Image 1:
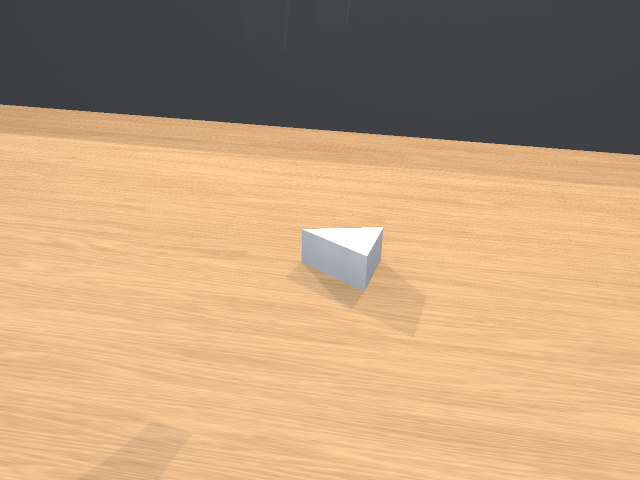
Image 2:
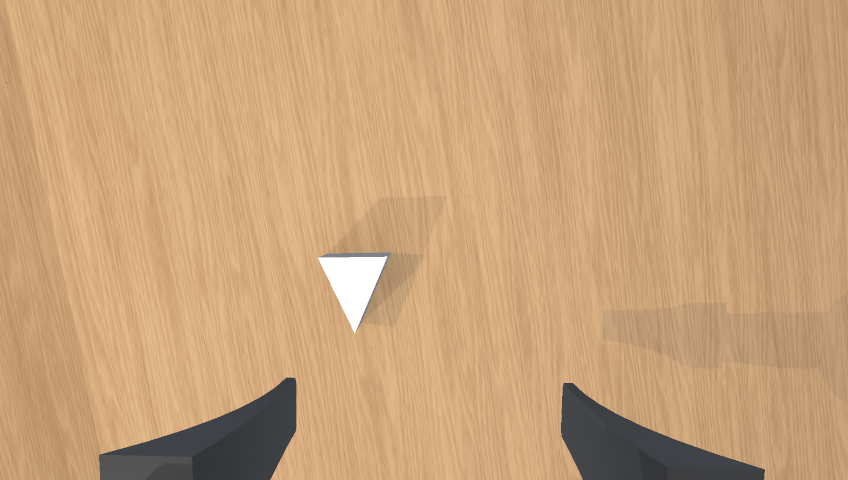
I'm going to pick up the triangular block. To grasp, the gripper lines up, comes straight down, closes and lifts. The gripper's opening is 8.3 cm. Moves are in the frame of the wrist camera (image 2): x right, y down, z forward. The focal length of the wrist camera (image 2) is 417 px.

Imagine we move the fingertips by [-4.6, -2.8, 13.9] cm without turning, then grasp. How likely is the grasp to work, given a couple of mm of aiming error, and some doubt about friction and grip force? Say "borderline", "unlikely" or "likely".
likely

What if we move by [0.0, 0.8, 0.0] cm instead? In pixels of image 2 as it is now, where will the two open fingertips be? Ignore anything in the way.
[296, 429] and [561, 435]

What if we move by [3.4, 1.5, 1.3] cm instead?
[407, 431] and [649, 436]

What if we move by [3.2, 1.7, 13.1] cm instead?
[411, 348] and [544, 350]

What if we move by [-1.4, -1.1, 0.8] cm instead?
[262, 359] and [512, 364]

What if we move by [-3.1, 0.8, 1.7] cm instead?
[223, 405] and [457, 410]

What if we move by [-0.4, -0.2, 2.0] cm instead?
[300, 377] and [531, 381]
